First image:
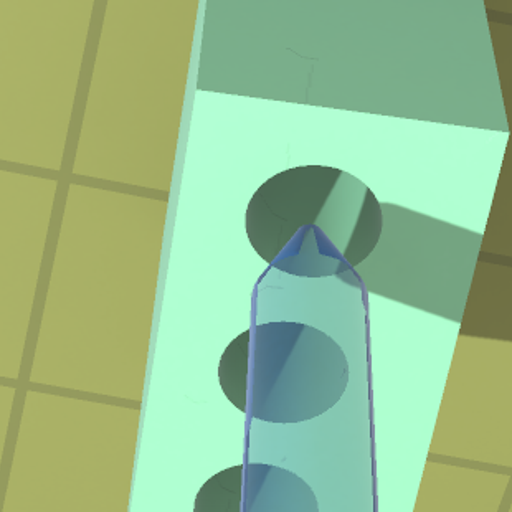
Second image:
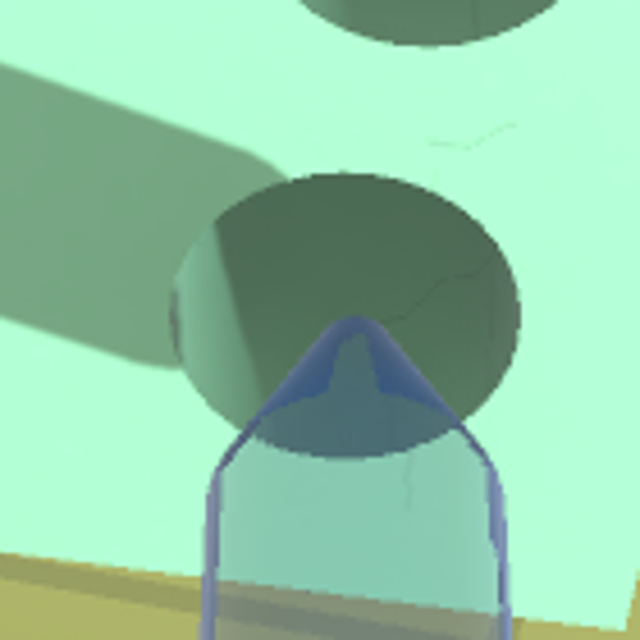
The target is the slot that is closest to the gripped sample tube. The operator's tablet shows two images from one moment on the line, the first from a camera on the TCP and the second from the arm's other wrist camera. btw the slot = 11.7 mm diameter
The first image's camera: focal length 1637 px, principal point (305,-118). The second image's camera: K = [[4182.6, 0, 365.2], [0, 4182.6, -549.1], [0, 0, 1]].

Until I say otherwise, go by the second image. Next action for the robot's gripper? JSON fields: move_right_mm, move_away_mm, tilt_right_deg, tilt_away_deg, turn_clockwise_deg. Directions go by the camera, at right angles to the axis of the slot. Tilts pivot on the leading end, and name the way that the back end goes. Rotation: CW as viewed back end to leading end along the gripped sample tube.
{"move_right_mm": -0.3, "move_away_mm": 0.1, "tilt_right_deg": 0, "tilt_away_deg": 0, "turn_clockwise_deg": 0}
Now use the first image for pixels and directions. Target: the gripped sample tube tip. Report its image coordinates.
(310,235)
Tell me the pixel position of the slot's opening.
(313,222)
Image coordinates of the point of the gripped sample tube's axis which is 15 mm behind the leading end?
(309,357)
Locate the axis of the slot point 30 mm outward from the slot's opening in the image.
(315,490)
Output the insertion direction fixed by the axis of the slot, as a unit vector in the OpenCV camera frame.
[0.00, -0.43, 0.90]
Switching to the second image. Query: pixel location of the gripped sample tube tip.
(355,345)
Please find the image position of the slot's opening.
(345,318)
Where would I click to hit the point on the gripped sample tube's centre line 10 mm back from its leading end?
(355,546)
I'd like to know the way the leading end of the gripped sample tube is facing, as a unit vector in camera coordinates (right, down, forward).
[0.00, -0.43, 0.90]
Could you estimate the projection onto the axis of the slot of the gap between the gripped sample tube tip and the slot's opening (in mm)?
1.6
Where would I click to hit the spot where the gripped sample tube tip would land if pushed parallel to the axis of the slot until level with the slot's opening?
(355,314)
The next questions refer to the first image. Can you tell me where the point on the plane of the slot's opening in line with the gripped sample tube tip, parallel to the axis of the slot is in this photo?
(309,223)
